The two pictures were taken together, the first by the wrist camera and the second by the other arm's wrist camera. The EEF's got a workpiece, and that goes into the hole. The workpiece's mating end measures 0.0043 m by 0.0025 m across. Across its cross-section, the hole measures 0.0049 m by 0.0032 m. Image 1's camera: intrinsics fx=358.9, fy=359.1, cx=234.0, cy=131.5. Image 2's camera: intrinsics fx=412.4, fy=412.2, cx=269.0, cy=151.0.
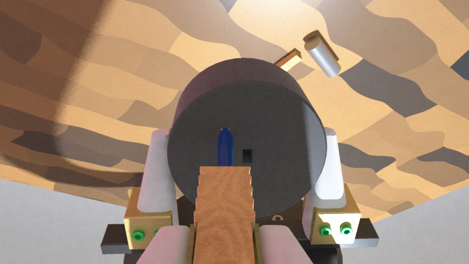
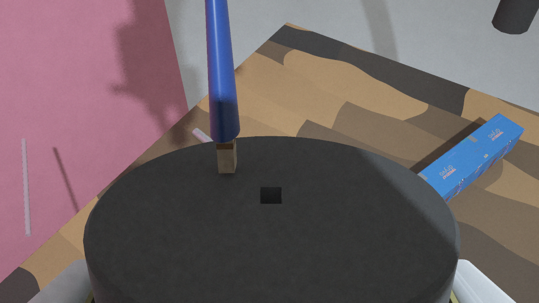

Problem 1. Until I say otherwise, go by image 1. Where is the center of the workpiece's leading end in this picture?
[225, 135]
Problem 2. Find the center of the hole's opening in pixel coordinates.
[247, 156]
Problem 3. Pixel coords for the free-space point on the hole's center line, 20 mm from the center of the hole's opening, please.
[253, 195]
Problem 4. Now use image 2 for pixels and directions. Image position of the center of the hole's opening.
[271, 195]
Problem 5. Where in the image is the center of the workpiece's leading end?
[228, 167]
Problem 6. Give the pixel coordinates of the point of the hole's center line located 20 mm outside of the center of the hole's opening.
[271, 54]
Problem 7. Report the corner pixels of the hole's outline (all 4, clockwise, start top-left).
[260, 186], [281, 186], [282, 203], [259, 203]
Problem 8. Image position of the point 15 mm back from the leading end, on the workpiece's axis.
[221, 75]
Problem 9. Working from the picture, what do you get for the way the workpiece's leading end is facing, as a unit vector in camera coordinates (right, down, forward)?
[0.03, 0.93, 0.37]
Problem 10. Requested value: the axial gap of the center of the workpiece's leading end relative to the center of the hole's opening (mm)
1
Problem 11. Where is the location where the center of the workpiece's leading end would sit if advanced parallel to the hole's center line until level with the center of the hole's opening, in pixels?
[228, 171]
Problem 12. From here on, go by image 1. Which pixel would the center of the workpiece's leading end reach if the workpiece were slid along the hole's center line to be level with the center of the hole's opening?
[225, 134]
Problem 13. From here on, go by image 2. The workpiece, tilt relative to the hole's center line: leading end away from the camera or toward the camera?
toward
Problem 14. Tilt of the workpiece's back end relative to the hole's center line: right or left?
left
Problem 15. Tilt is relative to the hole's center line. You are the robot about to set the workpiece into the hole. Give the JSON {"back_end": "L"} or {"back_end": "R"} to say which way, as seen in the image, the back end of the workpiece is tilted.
{"back_end": "L"}
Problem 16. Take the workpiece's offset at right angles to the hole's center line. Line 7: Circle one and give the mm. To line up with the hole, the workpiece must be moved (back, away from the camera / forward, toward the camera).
Forward, toward the camera, 8 mm
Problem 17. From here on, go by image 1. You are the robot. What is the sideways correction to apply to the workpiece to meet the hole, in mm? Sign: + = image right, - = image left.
+6 mm
